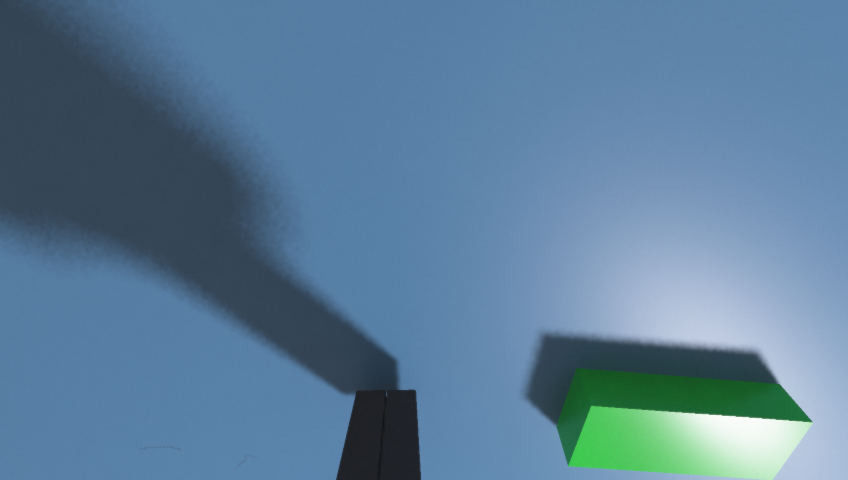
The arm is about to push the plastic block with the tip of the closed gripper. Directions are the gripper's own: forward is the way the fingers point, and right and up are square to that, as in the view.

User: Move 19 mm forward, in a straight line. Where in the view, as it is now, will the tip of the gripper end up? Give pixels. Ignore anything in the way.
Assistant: (391, 352)

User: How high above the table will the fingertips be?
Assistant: -14 mm

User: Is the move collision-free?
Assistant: No
